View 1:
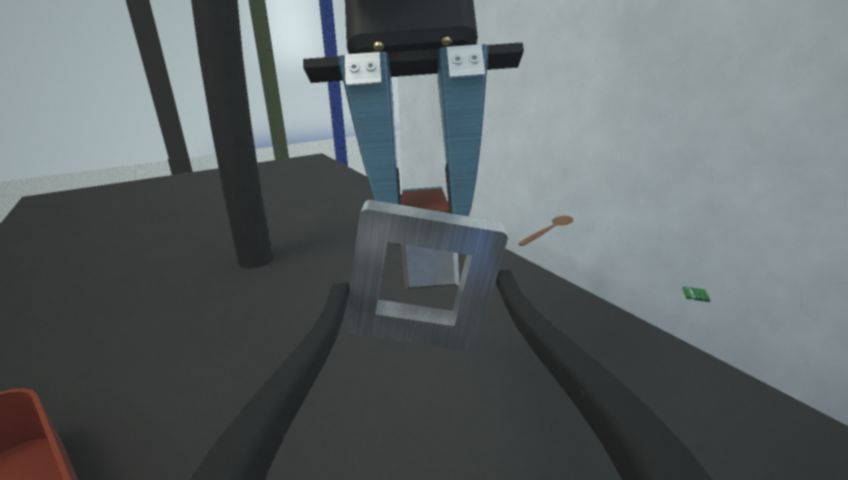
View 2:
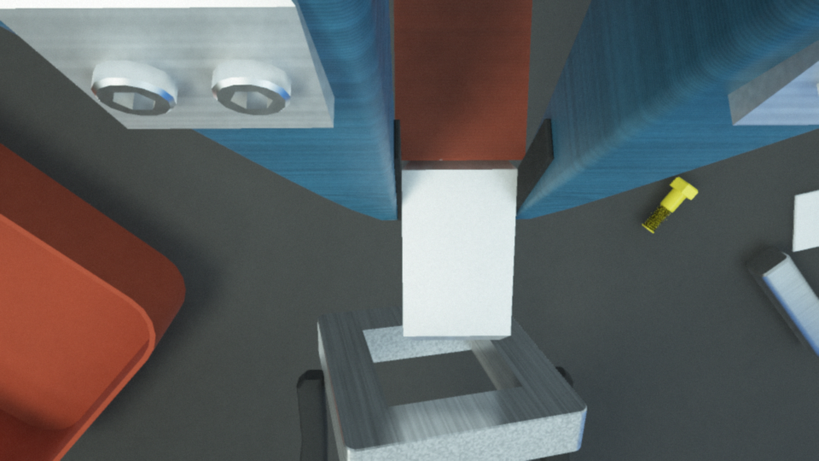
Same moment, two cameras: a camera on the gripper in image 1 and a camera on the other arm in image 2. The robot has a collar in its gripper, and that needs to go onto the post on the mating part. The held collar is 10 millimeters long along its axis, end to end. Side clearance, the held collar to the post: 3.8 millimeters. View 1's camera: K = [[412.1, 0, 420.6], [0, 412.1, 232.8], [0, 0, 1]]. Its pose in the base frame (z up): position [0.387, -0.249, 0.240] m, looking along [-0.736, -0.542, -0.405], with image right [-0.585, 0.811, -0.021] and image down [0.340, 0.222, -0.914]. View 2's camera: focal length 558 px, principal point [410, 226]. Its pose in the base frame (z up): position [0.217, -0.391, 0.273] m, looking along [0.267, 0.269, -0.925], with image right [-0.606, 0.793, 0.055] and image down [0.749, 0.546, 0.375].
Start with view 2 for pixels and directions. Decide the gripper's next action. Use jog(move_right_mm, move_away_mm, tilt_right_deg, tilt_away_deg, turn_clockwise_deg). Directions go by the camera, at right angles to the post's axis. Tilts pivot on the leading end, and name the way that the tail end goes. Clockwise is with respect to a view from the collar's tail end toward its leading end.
jog(3.7, 0.3, 2, -6, -14)
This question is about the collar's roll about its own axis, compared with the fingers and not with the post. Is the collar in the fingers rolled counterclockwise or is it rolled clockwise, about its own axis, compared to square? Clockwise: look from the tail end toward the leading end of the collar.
Clockwise
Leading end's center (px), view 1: [422, 272]
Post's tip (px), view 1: [430, 263]
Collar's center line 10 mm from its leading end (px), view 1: [422, 285]
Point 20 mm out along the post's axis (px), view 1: [433, 283]
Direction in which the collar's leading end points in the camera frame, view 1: [0.00, -0.39, 0.92]
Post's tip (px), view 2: [452, 322]
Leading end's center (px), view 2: [436, 356]
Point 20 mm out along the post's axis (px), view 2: [451, 397]
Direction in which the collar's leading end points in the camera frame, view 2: [0.02, -0.93, -0.36]
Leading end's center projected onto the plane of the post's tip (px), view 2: [437, 322]
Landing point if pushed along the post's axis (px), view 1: [421, 264]
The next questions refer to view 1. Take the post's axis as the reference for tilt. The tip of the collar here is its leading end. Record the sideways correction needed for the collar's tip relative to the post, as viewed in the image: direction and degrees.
Left, 2°
